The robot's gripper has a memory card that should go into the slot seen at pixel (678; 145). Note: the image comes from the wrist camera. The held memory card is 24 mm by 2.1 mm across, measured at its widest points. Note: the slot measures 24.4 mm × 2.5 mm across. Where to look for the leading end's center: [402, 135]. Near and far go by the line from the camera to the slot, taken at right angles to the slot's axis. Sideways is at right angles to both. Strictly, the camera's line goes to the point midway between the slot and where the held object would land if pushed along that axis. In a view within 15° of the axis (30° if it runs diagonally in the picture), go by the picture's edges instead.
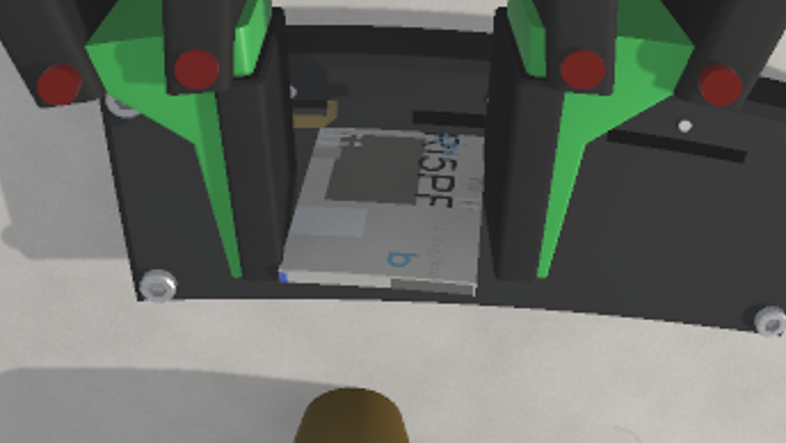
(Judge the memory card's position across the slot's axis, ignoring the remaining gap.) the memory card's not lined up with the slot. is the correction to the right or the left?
to the right

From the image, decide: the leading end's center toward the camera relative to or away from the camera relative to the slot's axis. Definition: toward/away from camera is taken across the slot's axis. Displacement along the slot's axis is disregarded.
toward

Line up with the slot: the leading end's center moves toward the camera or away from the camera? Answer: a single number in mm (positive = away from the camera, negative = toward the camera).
20

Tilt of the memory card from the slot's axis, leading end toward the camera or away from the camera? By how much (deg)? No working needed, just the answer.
4.2° toward

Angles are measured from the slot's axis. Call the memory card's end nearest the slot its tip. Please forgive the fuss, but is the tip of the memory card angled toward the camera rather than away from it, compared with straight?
Yes

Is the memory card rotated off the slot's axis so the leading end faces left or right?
right

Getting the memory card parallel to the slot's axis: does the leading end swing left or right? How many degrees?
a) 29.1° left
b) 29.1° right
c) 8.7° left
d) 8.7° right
c

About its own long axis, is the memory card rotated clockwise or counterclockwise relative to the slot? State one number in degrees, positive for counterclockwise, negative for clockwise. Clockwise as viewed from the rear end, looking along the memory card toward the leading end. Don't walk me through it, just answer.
2.7
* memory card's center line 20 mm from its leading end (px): [387, 219]
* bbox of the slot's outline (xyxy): [605, 128, 747, 163]
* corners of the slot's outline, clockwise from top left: [608, 128], [747, 151], [743, 163], [605, 141]
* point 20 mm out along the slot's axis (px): [712, 210]
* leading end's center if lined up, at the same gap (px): [694, 174]
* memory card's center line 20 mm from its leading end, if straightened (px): [405, 205]
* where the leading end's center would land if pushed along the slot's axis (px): [402, 108]
